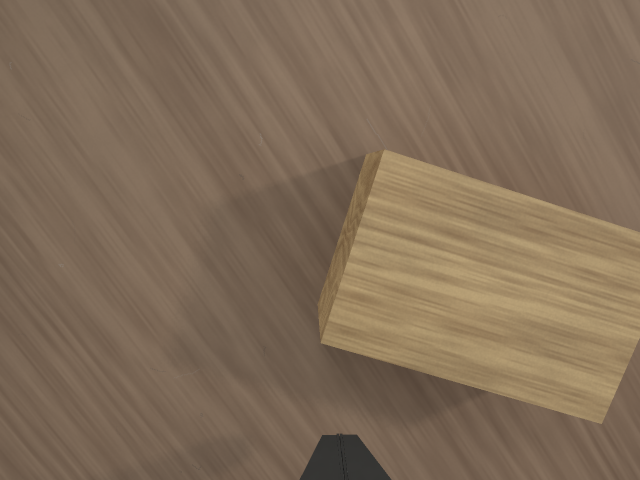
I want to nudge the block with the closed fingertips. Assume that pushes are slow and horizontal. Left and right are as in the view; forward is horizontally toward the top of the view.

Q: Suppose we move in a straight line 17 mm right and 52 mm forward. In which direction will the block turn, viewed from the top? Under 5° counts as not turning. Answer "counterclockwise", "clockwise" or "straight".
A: clockwise

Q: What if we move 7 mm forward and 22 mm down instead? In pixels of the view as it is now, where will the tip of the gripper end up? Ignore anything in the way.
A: [335, 394]
